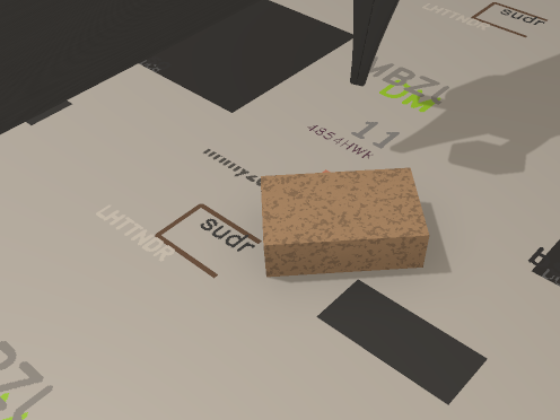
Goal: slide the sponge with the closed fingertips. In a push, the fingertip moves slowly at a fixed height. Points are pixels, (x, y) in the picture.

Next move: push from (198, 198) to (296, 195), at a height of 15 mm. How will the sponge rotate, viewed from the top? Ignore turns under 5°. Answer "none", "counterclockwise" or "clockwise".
clockwise
